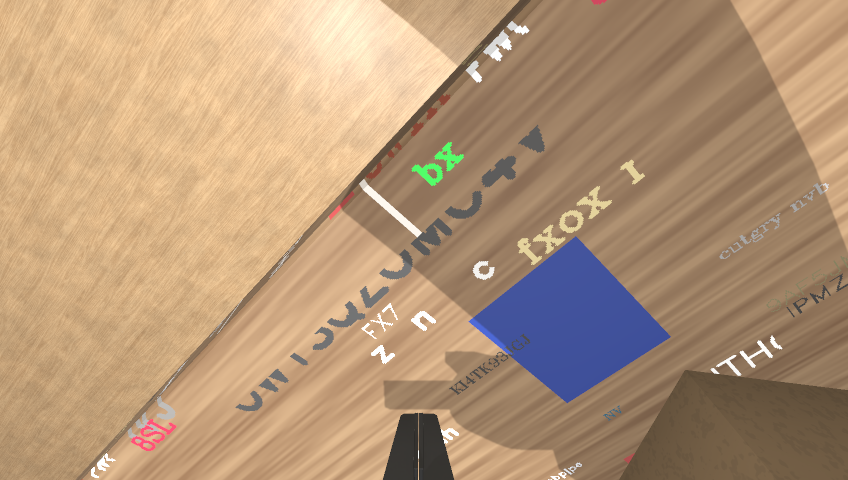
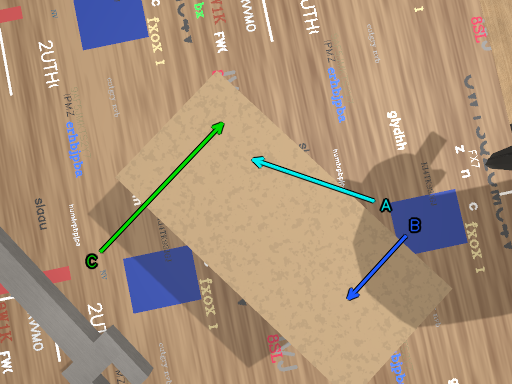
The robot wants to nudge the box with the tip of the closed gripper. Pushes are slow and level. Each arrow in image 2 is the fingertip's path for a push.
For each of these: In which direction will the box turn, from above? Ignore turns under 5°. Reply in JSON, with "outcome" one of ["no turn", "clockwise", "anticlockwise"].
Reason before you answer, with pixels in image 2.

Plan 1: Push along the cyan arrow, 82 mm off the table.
Center of mass: (276, 225)
Path: (373, 200) to (253, 159)
Looking along the push, its line passes 36 mm right of the center of mass.
Pushing on the right turns it counterclockwise.
Answer: {"outcome": "anticlockwise"}
